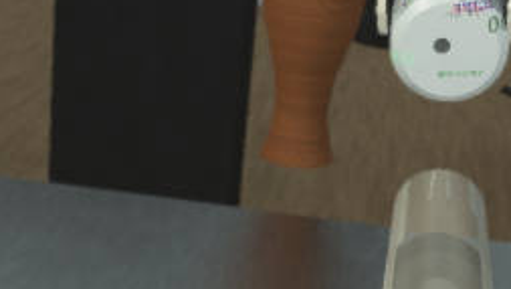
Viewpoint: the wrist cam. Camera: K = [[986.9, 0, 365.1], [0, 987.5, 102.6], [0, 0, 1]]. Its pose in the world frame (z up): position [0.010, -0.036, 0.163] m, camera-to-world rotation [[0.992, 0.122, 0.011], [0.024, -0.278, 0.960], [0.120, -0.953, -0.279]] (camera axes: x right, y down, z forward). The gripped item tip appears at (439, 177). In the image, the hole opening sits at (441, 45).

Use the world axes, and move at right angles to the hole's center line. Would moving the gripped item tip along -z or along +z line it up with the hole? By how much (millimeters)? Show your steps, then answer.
Move right ≈ 2.4 mm, along [0.98, -0.03, 0.21]
Move farther from the camera ≈ 1.5 mm, along [0.22, 0.13, -0.97]
z: 2.4 × 0.21 + 1.5 × -0.97 = -1.0 mm
=> -z, 1.0 mm
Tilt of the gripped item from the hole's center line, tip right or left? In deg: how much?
right, 1°
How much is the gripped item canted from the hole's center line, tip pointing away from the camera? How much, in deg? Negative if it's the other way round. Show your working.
If it were straight, the gripped item would be seen about 28° from end-on
It's seen about 20° from end-on
Its back end leans 28 - 20 = 8° closer to the camera, so its tip points farther from the camera
=> 8
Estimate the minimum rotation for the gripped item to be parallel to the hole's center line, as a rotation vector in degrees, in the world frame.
[7, 0, 3]
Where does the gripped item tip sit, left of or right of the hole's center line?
left
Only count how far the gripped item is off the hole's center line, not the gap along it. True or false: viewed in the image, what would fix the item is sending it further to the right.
True
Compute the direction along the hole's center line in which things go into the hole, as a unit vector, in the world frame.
[0.00, 0.99, 0.13]
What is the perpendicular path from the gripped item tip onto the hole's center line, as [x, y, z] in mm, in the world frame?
[2.6, 0.1, -0.9]
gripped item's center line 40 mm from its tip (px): (438, 283)
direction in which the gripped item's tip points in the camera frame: [0.08, -0.27, 0.96]
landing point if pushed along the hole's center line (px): (431, 40)
